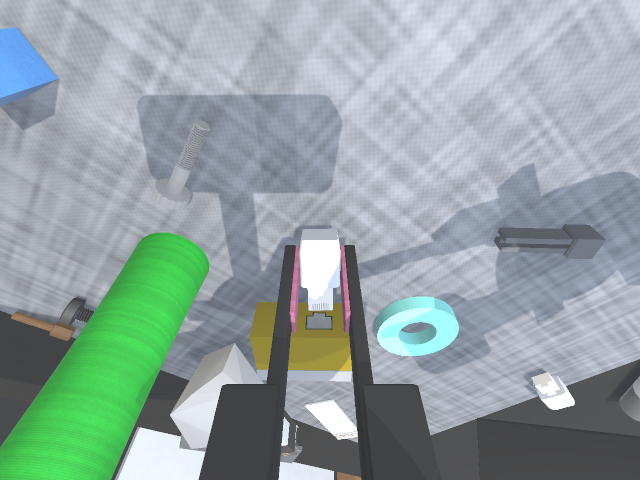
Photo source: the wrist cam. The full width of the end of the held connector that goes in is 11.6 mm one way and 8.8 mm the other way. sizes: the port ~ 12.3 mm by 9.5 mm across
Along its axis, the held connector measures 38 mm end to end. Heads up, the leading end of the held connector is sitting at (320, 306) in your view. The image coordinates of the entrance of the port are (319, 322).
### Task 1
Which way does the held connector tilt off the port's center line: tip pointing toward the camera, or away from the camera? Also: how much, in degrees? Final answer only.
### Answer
Toward, 13.7°
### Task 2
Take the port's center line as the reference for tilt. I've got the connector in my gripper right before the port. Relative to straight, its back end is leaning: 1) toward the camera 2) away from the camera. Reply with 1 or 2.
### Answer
2
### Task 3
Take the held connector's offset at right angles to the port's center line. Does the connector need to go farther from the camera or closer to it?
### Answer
Closer to the camera, by 1.2 mm.
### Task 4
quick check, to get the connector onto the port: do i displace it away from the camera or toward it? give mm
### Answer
toward the camera, 1.2 mm
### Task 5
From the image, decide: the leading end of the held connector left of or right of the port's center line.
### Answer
Right
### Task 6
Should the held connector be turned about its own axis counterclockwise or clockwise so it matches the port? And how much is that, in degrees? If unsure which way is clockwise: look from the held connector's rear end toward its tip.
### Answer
Clockwise, 1.0°
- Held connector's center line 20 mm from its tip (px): (320, 270)
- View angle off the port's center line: 37.2°
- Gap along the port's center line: 10.9 mm
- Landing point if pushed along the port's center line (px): (320, 320)
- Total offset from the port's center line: 1.4 mm
